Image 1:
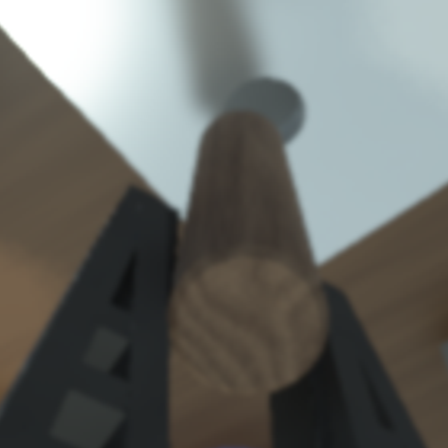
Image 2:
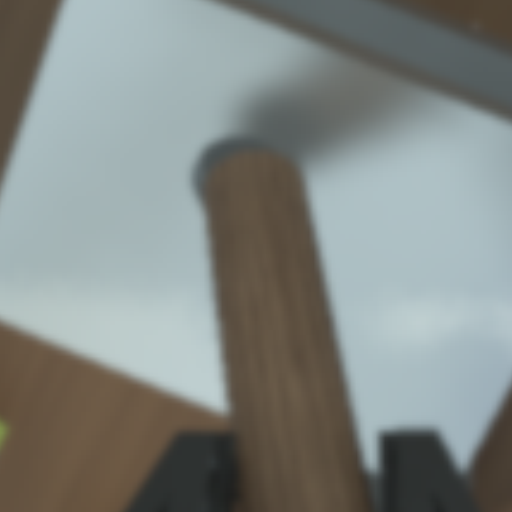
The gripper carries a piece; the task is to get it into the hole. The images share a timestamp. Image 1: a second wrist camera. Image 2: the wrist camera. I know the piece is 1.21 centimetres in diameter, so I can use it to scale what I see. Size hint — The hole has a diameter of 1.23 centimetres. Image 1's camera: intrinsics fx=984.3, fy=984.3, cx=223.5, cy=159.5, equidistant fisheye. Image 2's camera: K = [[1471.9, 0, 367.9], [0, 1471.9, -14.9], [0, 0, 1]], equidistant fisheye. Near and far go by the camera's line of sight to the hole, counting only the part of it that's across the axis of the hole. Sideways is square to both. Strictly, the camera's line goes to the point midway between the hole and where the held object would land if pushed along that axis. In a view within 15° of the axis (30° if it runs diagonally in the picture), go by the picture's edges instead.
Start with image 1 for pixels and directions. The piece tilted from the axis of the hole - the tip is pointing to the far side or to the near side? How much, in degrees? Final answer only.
far side, 19°
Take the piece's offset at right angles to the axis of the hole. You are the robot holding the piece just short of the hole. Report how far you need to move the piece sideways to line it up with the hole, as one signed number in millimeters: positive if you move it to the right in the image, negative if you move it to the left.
+4 mm
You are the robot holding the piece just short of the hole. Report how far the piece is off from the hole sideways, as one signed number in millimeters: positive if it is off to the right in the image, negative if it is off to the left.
-4 mm
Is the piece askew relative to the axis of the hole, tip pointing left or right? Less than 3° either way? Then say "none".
none
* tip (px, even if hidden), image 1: [241, 151]
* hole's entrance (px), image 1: [264, 115]
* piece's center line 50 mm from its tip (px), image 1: [245, 259]
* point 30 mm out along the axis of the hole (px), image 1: [293, 229]
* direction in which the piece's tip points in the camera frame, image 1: [0.01, -0.20, 0.98]
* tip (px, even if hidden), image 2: [253, 188]
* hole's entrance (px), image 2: [240, 182]
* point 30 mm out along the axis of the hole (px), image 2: [193, 297]
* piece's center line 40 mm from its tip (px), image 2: [294, 438]
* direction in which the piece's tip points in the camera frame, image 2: [-0.16, -0.48, 0.86]
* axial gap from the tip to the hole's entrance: 9 mm
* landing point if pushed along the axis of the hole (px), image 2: [265, 159]
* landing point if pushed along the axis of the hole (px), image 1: [235, 122]
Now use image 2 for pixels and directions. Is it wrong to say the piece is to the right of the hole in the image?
No
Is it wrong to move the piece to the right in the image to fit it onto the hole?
Yes
